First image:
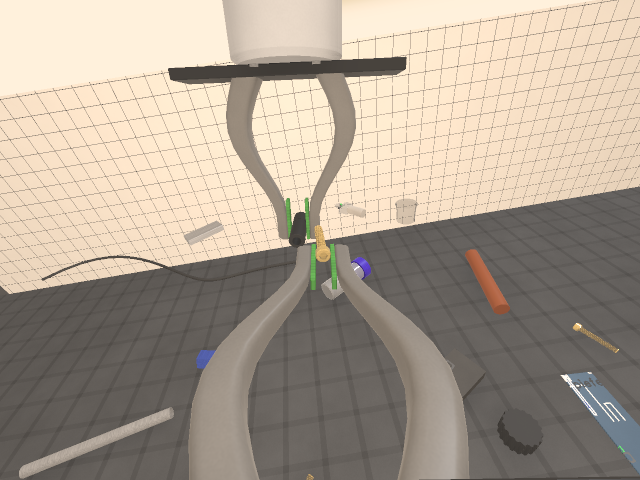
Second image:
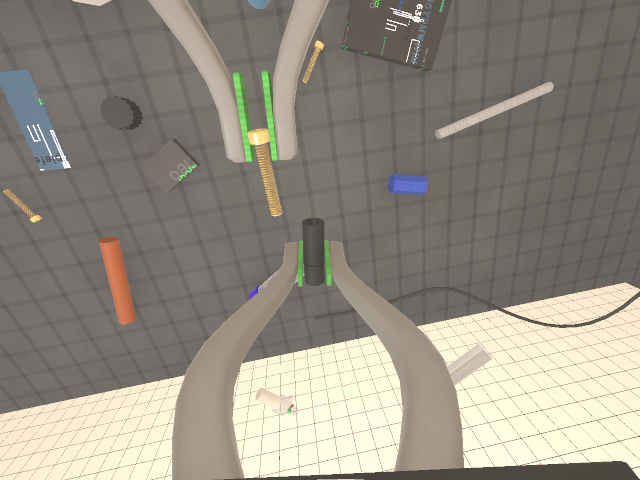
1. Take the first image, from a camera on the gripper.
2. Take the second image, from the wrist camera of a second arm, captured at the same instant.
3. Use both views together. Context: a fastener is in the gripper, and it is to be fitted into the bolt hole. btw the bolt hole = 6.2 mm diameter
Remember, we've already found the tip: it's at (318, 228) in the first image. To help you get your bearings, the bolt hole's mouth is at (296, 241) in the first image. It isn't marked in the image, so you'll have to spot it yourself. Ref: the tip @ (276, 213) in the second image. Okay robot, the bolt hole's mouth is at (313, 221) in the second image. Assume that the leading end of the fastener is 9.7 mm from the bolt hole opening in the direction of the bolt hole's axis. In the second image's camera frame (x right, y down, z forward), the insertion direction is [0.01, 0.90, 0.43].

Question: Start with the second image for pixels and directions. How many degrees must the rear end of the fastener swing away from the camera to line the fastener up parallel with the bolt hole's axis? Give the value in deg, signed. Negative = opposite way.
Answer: 5
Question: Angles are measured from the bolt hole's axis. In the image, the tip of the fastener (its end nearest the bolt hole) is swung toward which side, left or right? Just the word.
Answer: right
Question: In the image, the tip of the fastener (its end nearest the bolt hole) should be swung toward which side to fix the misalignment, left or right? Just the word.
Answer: left
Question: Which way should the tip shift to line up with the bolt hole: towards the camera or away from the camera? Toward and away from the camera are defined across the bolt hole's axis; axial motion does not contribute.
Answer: Away
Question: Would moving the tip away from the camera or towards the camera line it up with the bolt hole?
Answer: Away
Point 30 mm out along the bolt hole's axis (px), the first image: (291, 268)
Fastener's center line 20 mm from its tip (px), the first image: (321, 243)
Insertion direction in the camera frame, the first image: [0.03, -0.52, 0.85]
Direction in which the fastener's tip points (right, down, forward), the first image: [-0.08, -0.44, 0.89]
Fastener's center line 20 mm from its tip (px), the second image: (266, 168)
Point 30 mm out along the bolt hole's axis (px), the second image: (311, 158)
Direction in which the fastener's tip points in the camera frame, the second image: [0.13, 0.85, 0.51]
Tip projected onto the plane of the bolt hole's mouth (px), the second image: (278, 234)
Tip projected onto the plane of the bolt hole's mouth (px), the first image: (318, 221)
